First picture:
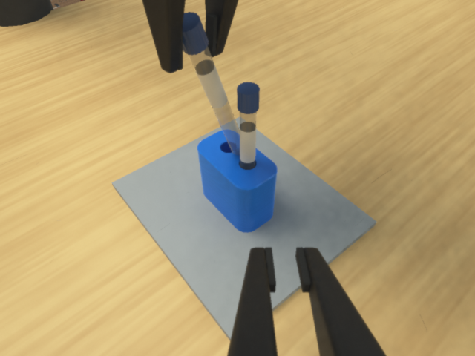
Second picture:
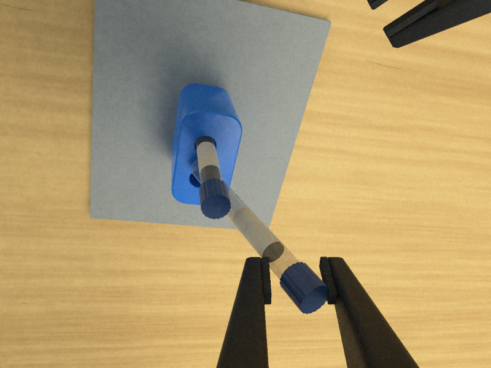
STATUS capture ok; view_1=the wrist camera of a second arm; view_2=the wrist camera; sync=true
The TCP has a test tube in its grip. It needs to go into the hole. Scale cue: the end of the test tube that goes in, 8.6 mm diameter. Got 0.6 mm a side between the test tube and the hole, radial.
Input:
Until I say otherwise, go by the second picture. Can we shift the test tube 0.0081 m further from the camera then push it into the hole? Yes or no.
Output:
No. Tilt the test tube's rear end 19° to the left, pivoting on its tip. Then make that move, and slide it straight in.
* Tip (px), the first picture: (239, 149)
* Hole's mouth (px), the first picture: (228, 146)
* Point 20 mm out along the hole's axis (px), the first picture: (227, 120)
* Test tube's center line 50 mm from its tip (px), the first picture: (215, 93)
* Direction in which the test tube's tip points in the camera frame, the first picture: [0.22, 0.45, 0.86]
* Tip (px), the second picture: (198, 166)
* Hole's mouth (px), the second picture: (199, 179)
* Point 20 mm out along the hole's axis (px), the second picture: (202, 201)
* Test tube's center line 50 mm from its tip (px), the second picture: (249, 224)
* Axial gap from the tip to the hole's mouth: 0.0025 m
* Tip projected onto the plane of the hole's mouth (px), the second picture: (198, 164)
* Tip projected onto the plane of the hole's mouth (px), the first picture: (239, 152)

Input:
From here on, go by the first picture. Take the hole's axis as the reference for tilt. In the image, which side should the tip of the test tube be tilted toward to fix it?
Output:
Left

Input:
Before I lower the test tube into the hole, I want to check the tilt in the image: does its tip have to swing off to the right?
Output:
No
